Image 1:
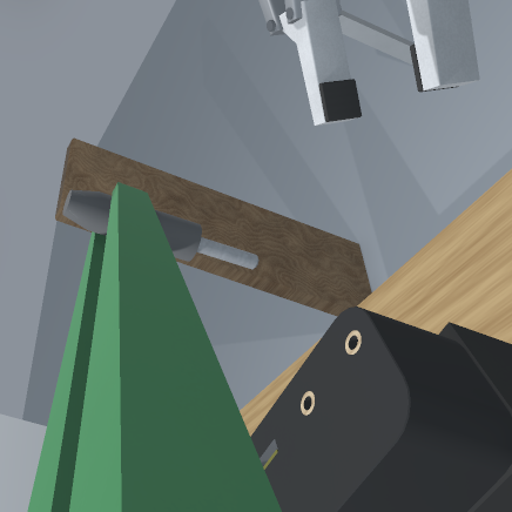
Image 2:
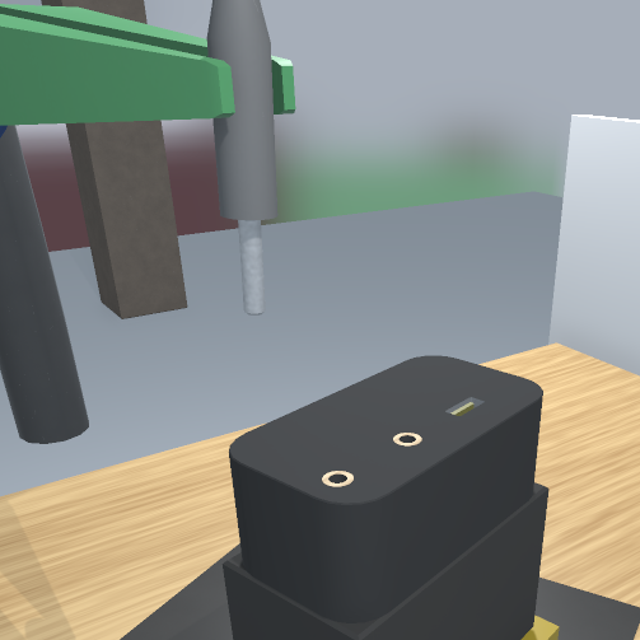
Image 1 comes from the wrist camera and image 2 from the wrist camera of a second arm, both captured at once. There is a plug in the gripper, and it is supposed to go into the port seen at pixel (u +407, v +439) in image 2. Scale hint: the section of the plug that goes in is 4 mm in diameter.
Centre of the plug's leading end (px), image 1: (256,262)
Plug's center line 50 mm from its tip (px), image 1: (75,205)
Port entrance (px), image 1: (307,403)
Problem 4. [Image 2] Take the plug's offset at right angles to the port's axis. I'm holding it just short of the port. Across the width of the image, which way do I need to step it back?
To the right.
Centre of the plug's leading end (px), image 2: (254,313)
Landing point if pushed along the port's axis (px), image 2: (273,501)
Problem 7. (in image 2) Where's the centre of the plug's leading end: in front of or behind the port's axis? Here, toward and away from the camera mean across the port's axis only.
In front
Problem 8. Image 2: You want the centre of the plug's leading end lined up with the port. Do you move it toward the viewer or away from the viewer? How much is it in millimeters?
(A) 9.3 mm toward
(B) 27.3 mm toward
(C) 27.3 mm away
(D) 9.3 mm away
C
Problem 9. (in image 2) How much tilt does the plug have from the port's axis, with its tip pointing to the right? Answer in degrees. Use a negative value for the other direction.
-2
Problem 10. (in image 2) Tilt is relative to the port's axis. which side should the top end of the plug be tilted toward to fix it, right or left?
left
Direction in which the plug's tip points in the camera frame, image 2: [-0.05, 0.88, 0.47]
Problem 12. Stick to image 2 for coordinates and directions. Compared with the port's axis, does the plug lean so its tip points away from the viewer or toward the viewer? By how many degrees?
Toward, 1°
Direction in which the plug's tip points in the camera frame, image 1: [0.93, 0.30, 0.19]
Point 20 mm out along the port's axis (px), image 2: (407,365)
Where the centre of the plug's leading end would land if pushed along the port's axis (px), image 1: (390,309)
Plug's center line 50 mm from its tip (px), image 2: (237,5)
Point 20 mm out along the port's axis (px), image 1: (250,385)
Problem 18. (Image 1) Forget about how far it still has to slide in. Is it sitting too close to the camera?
Yes
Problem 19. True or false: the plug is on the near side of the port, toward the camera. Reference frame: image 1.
True
